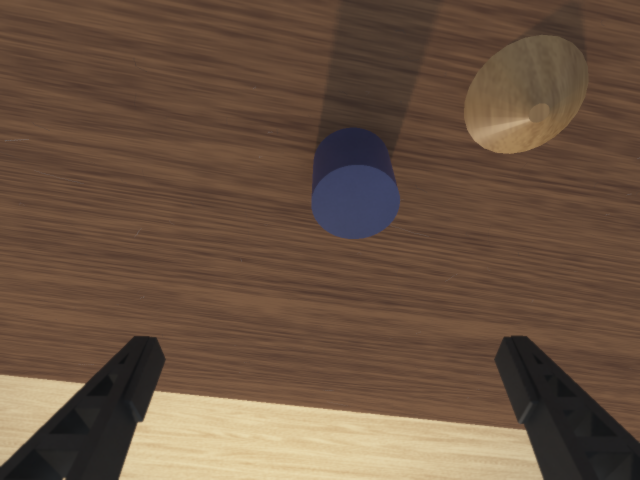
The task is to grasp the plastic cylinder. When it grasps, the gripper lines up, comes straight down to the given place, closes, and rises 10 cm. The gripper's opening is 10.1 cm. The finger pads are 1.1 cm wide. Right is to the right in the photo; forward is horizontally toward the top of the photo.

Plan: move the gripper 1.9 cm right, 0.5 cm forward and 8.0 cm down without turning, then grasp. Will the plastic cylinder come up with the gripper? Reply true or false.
true

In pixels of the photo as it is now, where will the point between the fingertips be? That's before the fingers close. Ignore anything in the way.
(370, 191)

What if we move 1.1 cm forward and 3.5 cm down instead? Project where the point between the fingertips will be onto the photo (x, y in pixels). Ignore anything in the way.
(328, 246)

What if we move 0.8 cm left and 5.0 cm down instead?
(308, 242)
